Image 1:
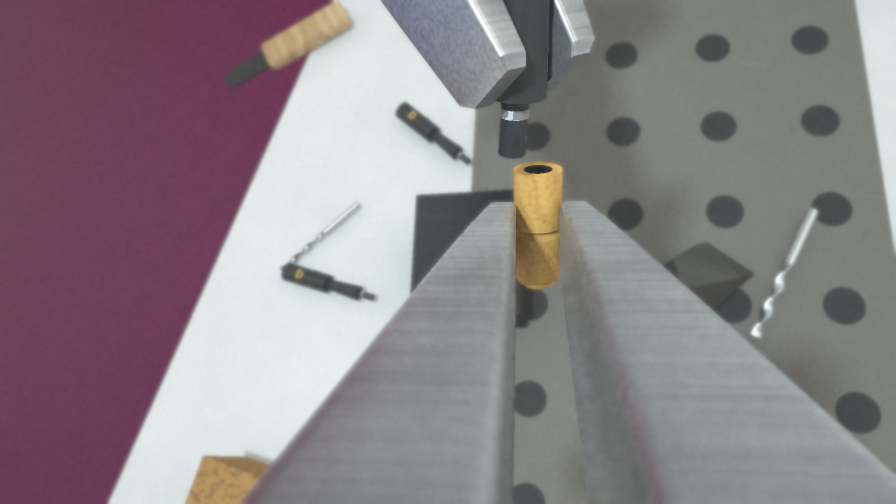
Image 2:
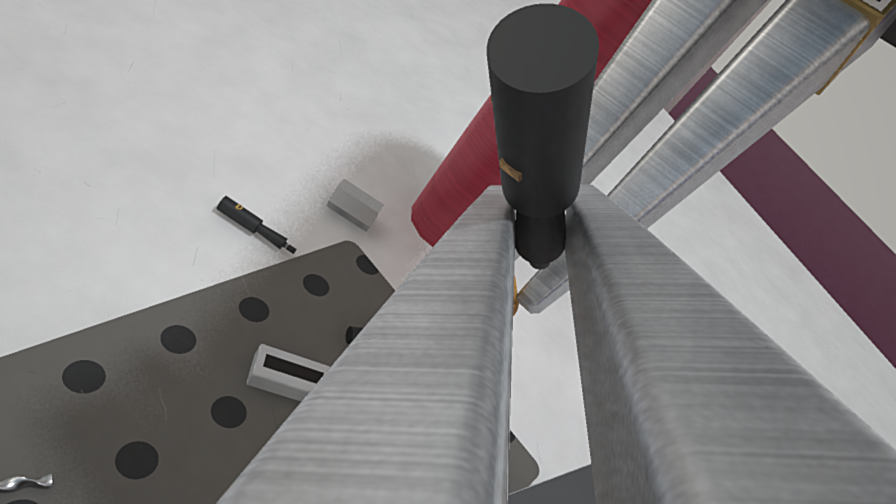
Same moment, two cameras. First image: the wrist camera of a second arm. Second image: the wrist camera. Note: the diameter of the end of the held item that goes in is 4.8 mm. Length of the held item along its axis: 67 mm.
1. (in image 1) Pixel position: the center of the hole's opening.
[537, 169]
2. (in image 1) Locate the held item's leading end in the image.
[511, 153]
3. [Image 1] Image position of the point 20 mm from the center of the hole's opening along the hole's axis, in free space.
[538, 61]
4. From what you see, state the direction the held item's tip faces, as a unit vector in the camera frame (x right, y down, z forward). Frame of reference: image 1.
[-0.01, 0.86, 0.50]
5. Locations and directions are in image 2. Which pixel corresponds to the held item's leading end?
[539, 259]
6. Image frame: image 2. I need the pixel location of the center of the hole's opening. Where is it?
[495, 282]
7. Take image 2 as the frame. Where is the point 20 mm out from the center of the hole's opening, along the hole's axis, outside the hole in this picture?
[488, 257]
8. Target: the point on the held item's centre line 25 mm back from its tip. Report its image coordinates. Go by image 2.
[540, 207]
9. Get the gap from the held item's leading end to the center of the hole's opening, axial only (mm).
5.9
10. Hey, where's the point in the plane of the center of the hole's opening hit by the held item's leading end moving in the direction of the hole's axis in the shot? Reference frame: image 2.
[539, 266]
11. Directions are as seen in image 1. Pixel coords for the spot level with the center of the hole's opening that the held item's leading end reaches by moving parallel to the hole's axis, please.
[512, 185]
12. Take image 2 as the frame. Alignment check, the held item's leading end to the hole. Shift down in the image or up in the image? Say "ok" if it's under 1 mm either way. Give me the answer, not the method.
down
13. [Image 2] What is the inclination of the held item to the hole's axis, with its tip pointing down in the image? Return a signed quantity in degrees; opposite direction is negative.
6
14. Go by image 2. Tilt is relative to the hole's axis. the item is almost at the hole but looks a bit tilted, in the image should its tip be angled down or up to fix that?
its tip should be angled up.
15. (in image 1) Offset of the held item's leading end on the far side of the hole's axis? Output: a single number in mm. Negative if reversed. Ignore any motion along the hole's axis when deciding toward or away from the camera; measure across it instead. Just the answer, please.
-9.4
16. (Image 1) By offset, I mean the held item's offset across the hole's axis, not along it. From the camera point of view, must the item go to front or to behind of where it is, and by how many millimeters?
To behind, 9.4 mm
